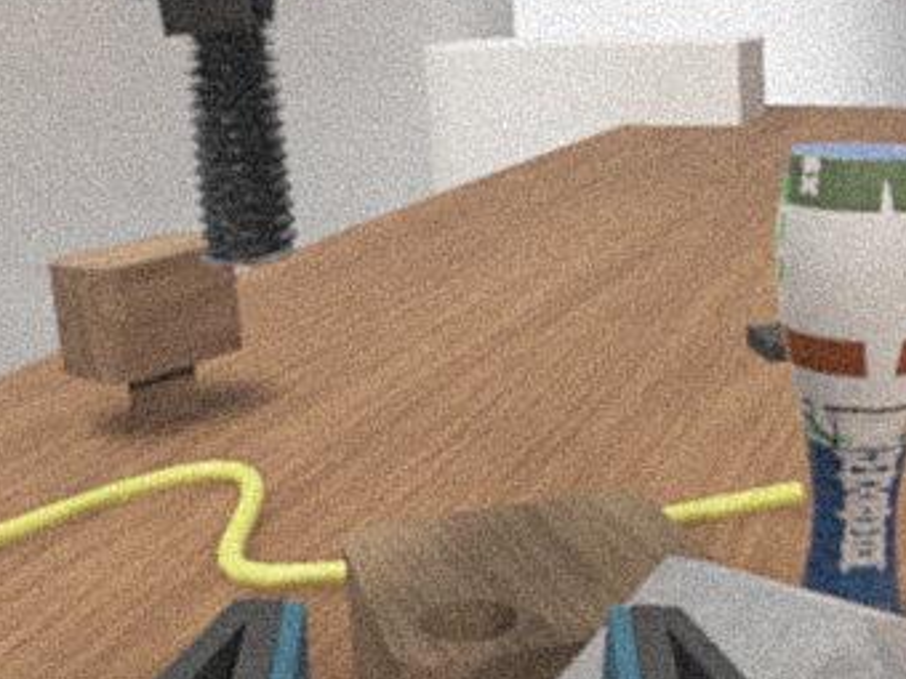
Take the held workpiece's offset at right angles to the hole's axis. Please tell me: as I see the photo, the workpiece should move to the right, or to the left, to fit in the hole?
To the right
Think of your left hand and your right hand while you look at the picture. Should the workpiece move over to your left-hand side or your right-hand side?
It should move over to the right-hand side.
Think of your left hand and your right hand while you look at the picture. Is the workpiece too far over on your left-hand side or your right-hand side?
It's too far over on the left-hand side.
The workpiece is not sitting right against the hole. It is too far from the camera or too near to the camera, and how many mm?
Too far from the camera, by 6.0 mm.
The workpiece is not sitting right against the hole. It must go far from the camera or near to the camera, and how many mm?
Near to the camera, by 6.0 mm.
